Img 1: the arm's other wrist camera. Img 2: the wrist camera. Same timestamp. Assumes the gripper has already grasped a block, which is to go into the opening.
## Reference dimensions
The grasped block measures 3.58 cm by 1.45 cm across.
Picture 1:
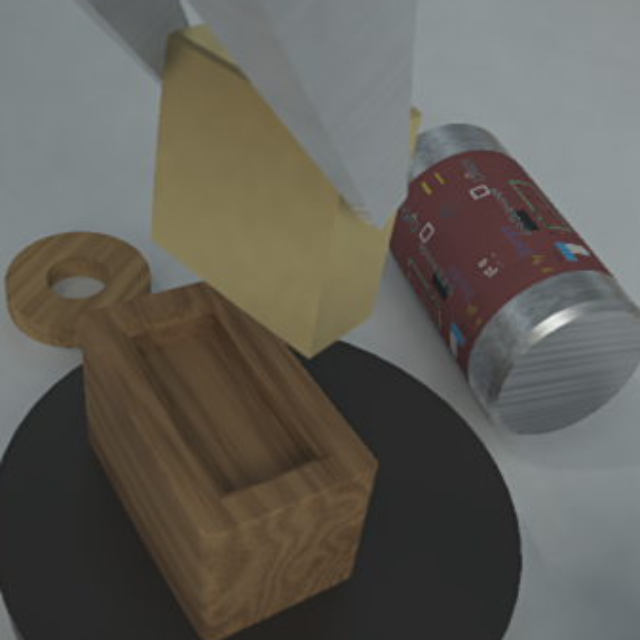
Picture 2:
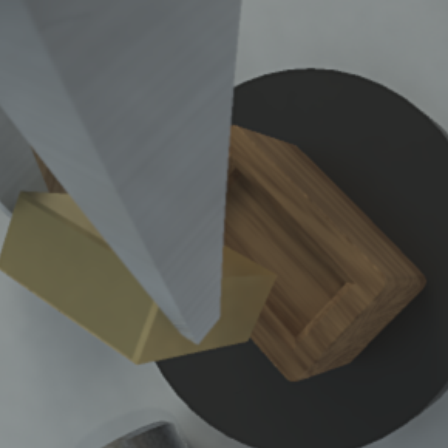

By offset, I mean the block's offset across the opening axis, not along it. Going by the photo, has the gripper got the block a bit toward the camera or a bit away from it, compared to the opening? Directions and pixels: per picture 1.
A bit away from the camera, 2.5 mm.
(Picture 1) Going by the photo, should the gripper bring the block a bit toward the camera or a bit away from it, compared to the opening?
A bit toward the camera, 2.5 mm.
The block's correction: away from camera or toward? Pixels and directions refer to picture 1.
Toward the camera.
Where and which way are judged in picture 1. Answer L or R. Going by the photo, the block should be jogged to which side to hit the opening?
L
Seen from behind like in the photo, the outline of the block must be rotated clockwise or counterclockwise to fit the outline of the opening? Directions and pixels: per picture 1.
clockwise
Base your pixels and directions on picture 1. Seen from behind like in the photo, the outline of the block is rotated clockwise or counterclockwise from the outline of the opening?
counterclockwise
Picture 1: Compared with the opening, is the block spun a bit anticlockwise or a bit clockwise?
anticlockwise
